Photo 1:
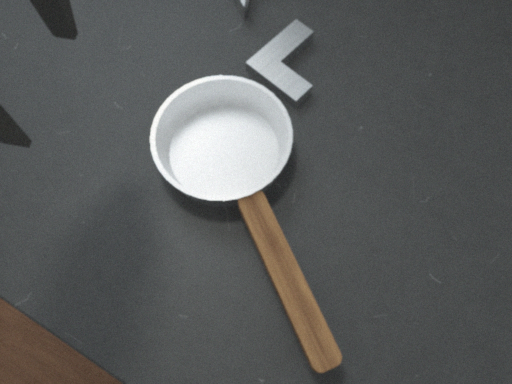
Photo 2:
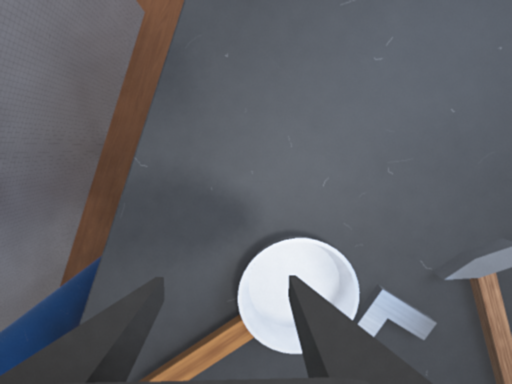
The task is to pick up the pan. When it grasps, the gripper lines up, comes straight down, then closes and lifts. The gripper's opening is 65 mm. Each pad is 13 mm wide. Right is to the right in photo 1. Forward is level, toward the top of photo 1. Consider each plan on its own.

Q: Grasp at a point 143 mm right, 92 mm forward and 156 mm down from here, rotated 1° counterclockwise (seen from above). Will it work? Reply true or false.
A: false

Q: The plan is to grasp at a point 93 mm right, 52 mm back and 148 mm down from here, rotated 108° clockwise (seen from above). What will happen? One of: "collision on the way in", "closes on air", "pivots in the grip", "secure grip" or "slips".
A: collision on the way in

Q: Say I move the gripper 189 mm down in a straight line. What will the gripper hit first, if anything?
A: The table
